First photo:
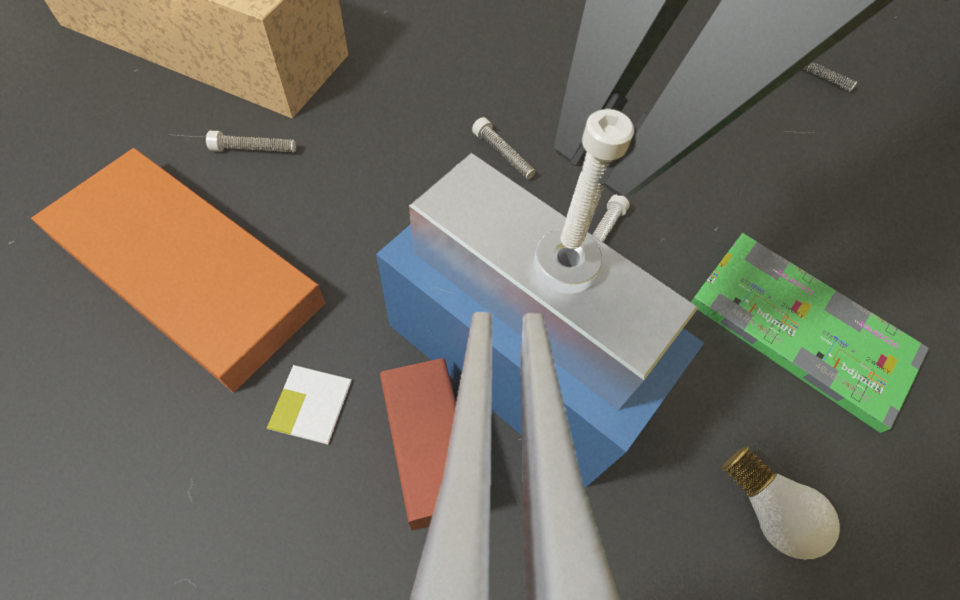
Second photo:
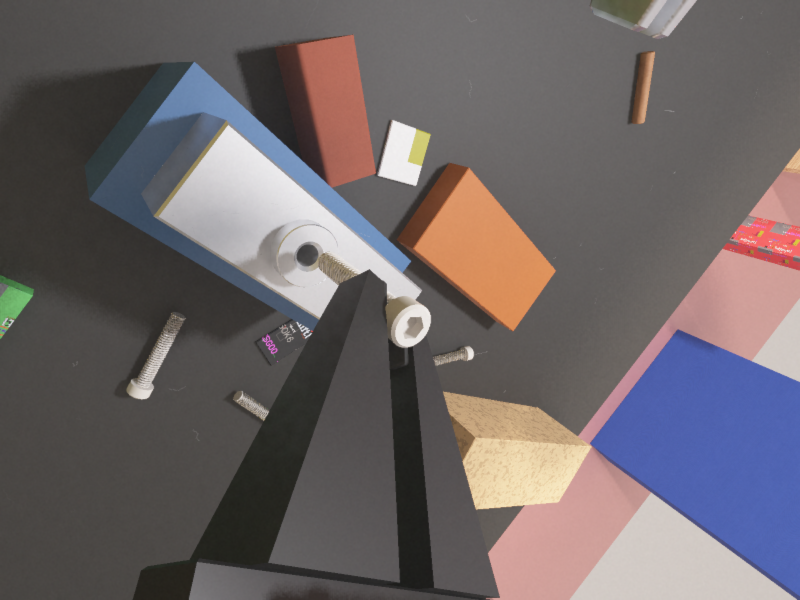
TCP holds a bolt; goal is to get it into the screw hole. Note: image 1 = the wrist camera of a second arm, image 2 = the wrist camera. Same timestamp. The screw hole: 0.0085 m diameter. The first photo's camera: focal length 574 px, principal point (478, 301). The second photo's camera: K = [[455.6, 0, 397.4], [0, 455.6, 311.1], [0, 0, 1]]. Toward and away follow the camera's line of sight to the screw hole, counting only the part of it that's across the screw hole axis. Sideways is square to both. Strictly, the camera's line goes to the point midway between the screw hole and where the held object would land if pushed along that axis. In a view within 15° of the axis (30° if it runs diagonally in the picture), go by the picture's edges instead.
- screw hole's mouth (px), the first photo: (569, 255)
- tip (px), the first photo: (571, 240)
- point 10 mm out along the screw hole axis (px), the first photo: (574, 239)
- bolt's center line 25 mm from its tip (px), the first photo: (588, 192)
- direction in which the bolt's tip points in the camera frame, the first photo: [-0.05, 0.48, 0.88]
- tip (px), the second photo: (327, 261)
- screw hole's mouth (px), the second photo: (309, 256)
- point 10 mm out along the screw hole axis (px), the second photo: (320, 265)
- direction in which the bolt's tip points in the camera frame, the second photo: [-0.54, -0.41, 0.74]
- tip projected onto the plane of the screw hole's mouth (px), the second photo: (313, 251)
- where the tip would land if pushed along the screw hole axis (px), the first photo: (565, 259)
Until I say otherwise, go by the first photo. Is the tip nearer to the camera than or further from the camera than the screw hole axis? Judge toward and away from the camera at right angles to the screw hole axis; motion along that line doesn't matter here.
nearer
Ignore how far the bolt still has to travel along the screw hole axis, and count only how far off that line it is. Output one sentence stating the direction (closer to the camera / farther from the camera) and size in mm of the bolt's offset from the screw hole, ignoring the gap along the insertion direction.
The bolt is 2.4 mm closer to the camera.
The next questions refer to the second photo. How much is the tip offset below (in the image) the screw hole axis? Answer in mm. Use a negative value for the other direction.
-1.8
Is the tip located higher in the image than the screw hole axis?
yes
